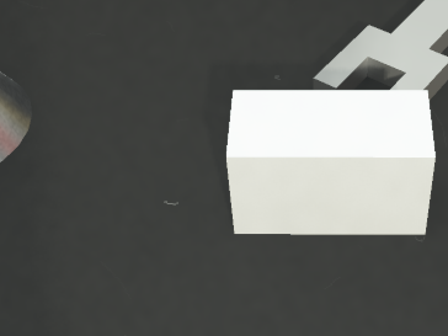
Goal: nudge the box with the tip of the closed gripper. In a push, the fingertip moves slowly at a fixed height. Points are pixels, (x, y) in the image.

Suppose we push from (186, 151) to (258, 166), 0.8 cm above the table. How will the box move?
It slides along with almost no turn.
